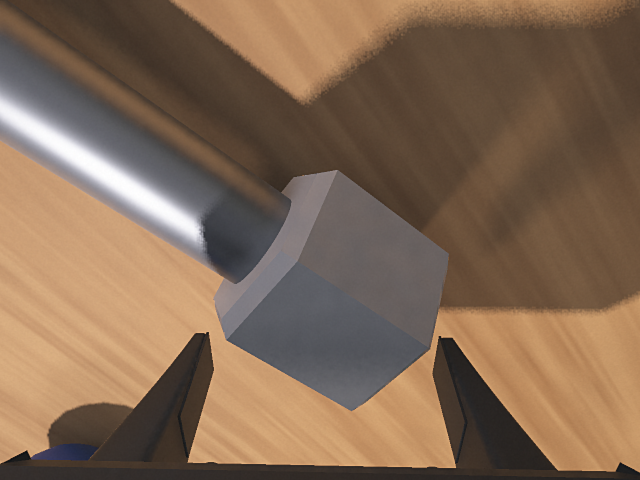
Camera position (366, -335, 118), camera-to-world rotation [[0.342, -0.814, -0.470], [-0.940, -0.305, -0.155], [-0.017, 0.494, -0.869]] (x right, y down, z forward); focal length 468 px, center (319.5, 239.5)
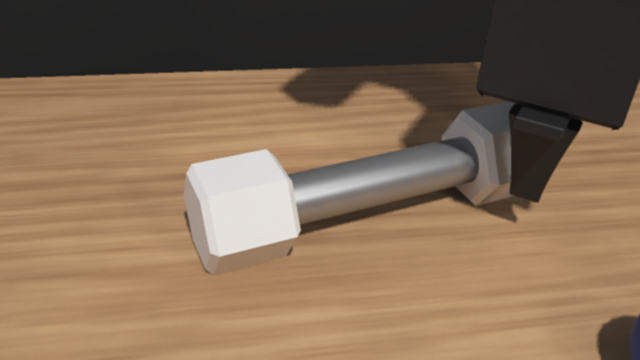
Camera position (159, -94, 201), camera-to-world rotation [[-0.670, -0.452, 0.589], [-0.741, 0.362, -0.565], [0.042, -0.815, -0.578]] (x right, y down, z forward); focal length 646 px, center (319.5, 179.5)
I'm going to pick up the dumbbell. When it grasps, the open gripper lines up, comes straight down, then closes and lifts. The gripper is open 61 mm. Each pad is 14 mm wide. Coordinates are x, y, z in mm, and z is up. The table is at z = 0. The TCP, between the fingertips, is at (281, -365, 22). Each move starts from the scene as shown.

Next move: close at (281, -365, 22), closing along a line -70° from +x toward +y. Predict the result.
It slips out as the fingers close.

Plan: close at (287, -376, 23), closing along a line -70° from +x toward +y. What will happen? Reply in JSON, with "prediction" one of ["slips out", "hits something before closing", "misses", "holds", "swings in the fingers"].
{"prediction": "hits something before closing"}

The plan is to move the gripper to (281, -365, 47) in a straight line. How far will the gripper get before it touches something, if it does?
All the way
